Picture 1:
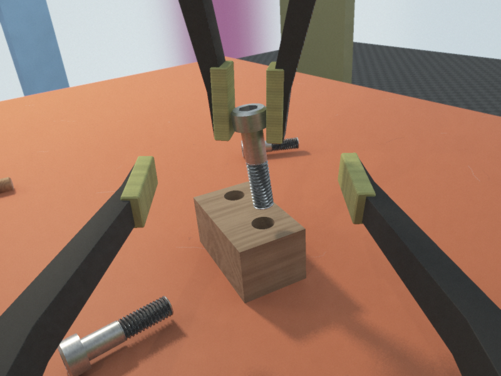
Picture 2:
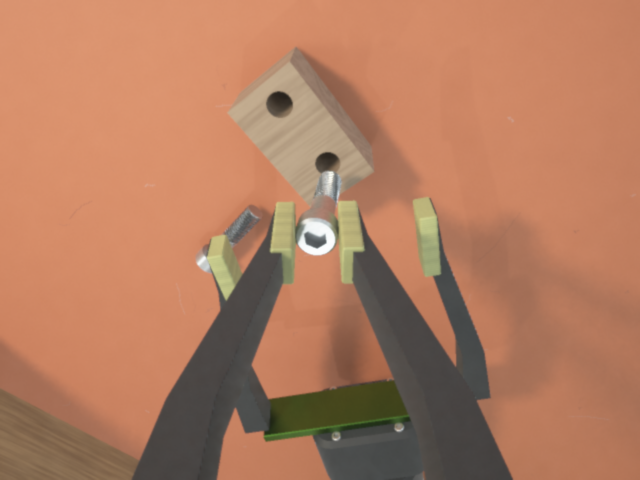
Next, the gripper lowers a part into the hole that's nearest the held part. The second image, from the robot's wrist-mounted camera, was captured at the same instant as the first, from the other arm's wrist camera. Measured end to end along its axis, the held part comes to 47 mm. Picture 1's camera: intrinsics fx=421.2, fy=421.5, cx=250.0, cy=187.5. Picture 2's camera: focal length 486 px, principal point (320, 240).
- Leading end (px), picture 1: (263, 204)
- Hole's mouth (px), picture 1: (262, 222)
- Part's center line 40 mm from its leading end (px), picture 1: (250, 123)
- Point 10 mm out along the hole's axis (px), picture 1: (261, 205)
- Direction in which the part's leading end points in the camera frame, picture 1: [0.15, 0.88, 0.44]
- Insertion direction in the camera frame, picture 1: [0.07, 0.88, 0.47]
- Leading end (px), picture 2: (330, 180)
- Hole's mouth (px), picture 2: (327, 163)
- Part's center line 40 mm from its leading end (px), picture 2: (318, 228)
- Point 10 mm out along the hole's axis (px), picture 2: (327, 173)
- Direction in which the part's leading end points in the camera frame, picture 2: [0.13, -0.53, 0.84]
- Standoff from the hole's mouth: 11.8 mm
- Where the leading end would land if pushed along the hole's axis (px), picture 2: (330, 169)
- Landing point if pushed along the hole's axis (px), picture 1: (264, 225)
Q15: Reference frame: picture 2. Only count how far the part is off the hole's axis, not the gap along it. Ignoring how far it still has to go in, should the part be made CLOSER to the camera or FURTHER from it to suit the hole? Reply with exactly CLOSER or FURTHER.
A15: CLOSER
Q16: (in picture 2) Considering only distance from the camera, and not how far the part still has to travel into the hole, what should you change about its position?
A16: Move it closer to the camera
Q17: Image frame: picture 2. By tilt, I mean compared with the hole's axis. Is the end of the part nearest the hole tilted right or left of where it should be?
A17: right
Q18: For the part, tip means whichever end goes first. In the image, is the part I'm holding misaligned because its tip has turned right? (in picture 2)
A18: Yes
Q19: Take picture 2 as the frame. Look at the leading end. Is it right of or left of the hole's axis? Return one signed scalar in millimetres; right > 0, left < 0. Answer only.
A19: 1.6
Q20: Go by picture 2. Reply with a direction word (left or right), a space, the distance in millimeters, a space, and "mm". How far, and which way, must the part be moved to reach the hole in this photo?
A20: left 1.6 mm
